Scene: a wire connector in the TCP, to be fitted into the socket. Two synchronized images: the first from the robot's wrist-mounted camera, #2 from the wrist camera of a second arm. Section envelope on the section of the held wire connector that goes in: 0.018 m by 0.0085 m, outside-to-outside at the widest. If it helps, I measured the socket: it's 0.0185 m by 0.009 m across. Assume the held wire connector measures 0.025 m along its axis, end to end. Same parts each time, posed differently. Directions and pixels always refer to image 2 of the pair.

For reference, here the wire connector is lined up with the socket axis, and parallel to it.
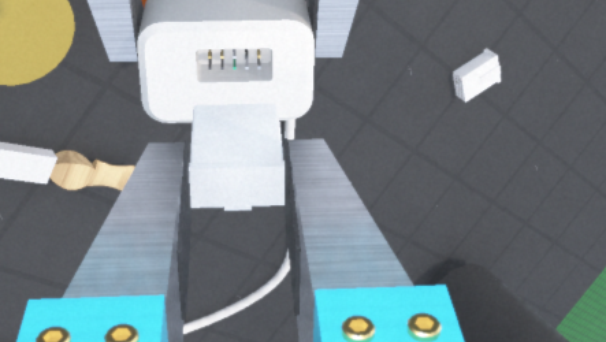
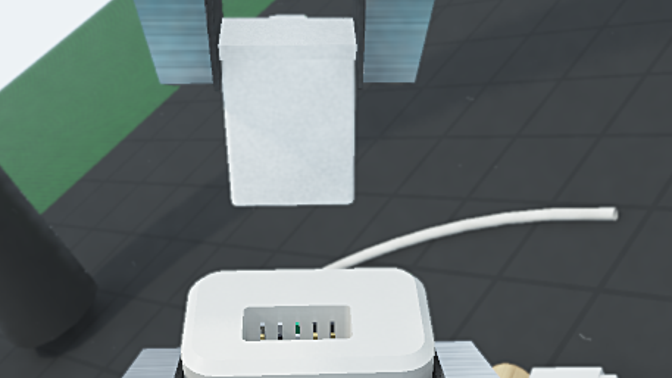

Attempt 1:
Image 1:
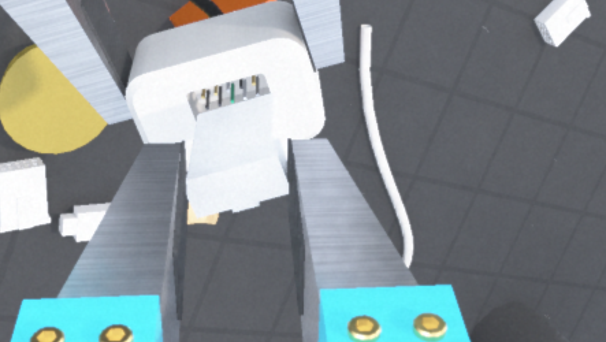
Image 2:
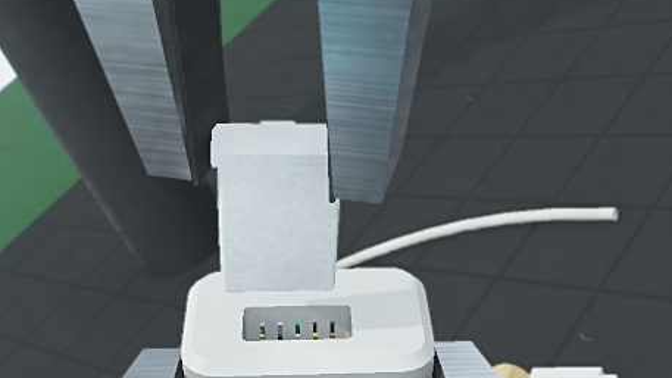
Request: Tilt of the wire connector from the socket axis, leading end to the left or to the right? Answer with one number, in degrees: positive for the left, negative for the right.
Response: +3
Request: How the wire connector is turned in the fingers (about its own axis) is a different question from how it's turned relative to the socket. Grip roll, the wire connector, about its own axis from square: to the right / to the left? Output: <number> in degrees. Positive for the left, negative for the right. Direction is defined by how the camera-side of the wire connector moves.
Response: -19
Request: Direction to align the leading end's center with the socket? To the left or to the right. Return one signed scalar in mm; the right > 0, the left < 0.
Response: +2.9

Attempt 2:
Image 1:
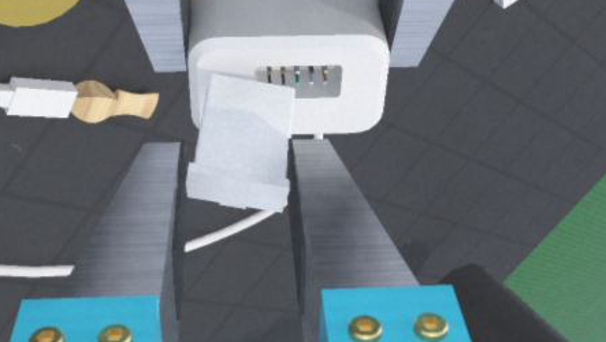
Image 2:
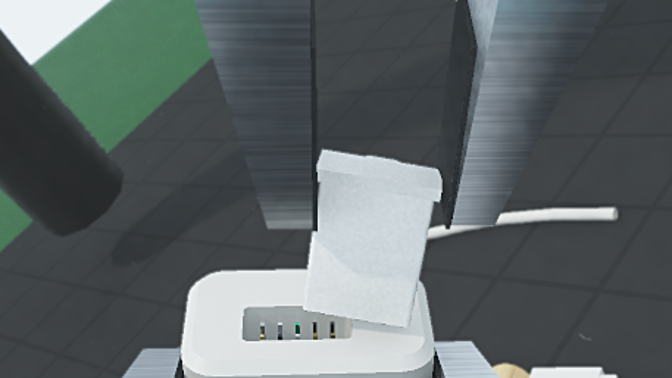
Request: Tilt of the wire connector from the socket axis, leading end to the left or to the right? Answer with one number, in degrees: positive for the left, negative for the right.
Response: +8
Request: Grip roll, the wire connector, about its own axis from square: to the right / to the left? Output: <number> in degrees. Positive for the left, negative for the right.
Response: +8
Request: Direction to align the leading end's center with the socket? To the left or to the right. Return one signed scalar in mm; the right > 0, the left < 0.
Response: -10.3
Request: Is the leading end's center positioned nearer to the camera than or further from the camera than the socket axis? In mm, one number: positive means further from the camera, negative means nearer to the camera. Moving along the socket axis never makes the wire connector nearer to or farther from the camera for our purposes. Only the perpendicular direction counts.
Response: +0.7
